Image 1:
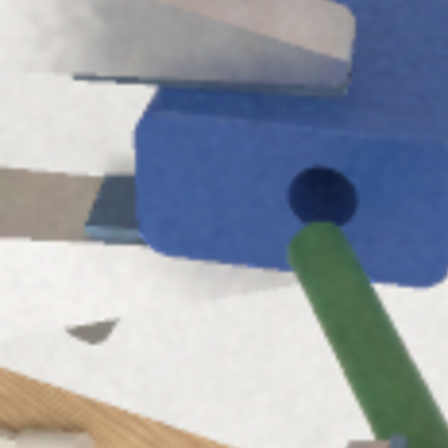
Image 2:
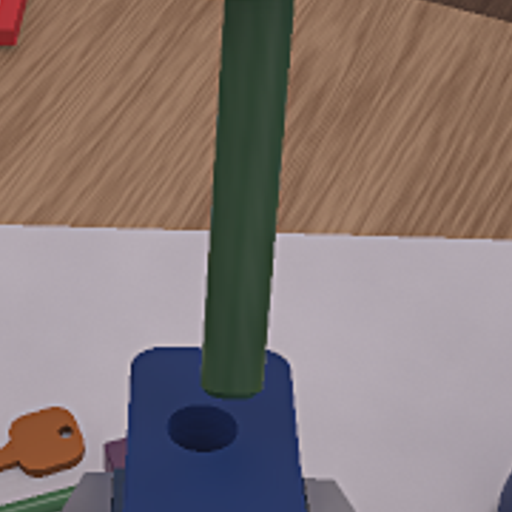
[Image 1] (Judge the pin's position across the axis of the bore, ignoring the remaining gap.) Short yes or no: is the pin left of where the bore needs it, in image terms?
No
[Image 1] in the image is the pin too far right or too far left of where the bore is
too far right
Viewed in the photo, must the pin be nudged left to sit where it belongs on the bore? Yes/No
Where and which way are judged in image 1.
Yes
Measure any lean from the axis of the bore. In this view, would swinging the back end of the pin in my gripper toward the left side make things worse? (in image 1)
No
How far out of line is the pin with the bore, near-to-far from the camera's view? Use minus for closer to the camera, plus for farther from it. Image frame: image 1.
+2.2 mm
